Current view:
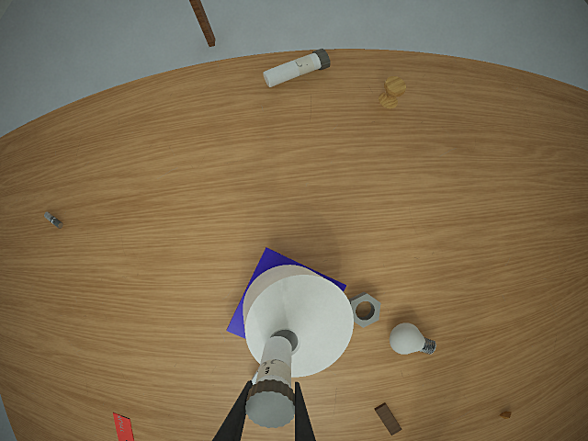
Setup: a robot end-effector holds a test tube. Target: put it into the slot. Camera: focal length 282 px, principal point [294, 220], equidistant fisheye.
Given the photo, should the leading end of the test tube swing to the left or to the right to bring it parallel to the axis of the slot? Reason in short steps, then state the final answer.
Leading end at [278, 347]
50 mm back along its center line: [273, 379]
If it were straight, that would be at [289, 377]
The difference has a component of 15.3 px to the left
At about 1.53 px/mm, that's 15.3 / 1.53 = 10.0 mm
Its tail end leans asin(10.0 / 50) = 12° that way, so its leading end points to the right
So: left

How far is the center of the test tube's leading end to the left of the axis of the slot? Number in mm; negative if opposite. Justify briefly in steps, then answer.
Leading end at [278, 347], slot at [284, 343]
Gap along the axis ≈ 6.9 mm
Pushed straight in, it lands at [276, 344]
Its miss has a component of 8.0 px to the left
Scale that way ≈ 1.19 px/mm
Offset = 8.0 / 1.19 = 6.7 mm
So: 6.7
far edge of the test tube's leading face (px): [282, 357]
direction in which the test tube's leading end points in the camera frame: [0.00, 0.00, 1.00]
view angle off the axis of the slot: 25 deg
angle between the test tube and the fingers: 0 deg
